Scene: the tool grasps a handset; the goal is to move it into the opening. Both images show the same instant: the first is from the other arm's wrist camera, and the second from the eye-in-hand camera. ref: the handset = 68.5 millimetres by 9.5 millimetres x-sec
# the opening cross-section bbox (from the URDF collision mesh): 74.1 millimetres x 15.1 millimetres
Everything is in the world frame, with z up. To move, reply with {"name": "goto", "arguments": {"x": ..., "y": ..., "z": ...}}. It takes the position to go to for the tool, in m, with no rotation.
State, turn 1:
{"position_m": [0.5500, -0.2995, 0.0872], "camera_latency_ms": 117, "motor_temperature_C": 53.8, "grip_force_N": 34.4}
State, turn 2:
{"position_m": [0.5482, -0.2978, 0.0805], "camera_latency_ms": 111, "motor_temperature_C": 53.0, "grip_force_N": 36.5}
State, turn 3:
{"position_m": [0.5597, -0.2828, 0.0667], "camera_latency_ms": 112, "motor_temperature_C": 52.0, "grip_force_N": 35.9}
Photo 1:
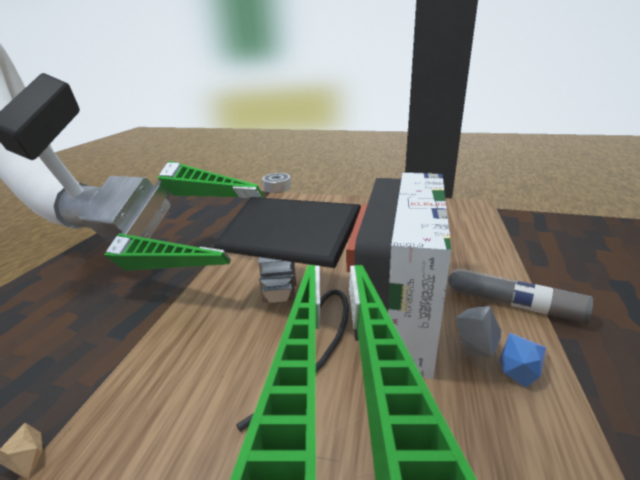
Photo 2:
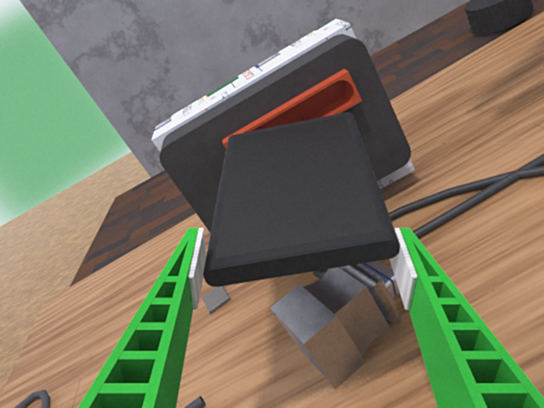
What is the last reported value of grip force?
35.9 N
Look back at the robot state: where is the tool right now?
[0.5597, -0.2828, 0.0667]
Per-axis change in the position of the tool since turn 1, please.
[0.0097, 0.0167, -0.0205]
